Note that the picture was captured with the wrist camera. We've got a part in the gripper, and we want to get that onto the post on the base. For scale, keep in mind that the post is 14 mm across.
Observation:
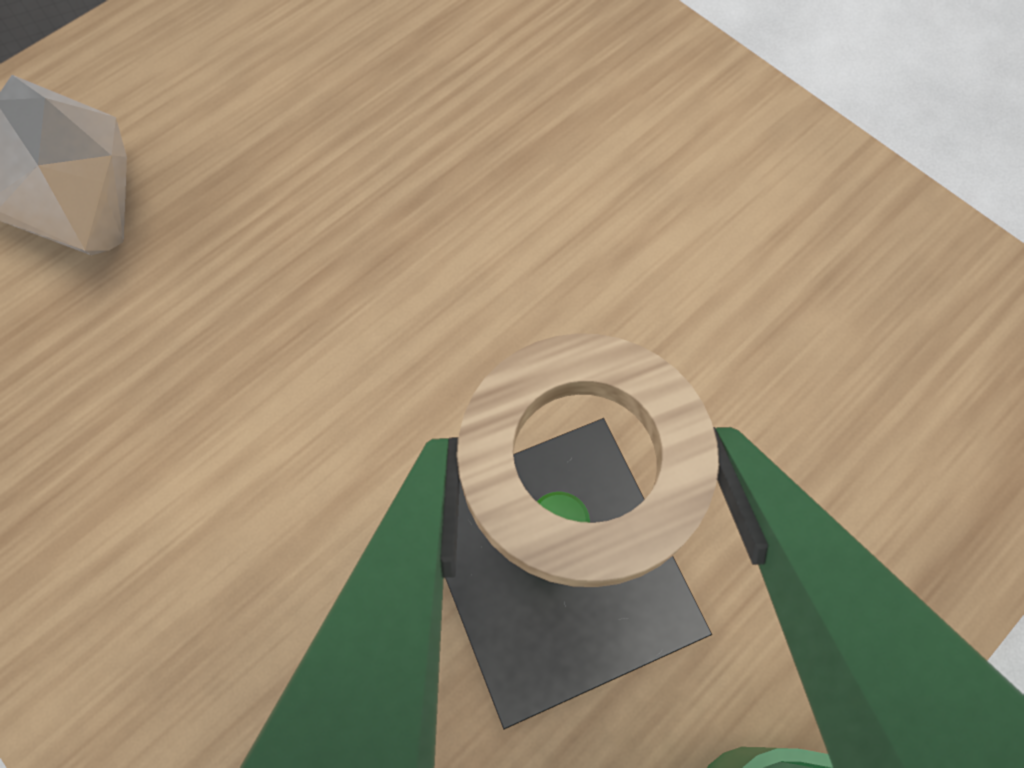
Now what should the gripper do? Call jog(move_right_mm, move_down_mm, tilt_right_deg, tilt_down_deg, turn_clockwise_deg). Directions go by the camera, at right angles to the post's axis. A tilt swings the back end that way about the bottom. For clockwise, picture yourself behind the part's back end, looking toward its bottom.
jog(-2.3, -0.2, 0, 0, 0)
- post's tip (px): (559, 519)
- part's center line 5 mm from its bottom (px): (586, 451)
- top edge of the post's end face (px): (559, 494)
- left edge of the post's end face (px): (534, 519)
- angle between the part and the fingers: 53°
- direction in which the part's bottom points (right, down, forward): [0.00, 0.39, 0.92]
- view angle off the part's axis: 19°
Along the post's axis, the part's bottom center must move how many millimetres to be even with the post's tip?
Unclear when looking along the axis: about 41 to 61 mm. A look from the side would settle it.
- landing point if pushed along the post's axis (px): (569, 520)
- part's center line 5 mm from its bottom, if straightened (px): (586, 452)
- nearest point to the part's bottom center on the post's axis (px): (571, 459)
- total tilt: 0°
